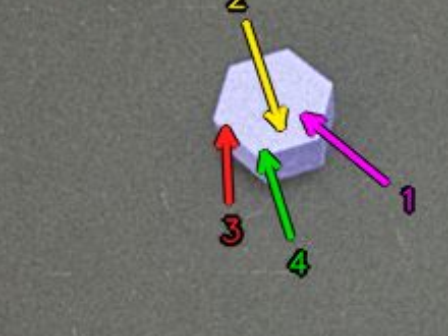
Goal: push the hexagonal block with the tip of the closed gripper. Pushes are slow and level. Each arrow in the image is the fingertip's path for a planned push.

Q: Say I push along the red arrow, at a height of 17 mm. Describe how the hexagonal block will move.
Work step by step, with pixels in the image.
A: The push goes from [229, 202] to [225, 129].
In the image, it goes mostly up.
The center of mass is at [277, 117].
The push's line passes left of the center of mass.
Pushing up, left of the center of mass, turns it clockwise.
Answer: It slides, and turns clockwise by about 15° (seen from above).
